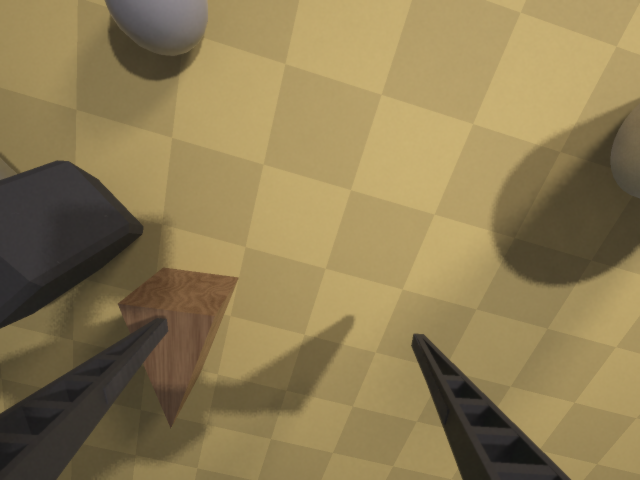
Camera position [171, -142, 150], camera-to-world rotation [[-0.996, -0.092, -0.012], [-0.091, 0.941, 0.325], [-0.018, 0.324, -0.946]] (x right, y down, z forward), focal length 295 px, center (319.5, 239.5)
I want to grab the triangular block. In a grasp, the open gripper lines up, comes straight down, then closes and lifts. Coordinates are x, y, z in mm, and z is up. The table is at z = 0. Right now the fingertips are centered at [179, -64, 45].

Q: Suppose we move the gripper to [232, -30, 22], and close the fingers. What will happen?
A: It's held firmly, and lifts cleanly.
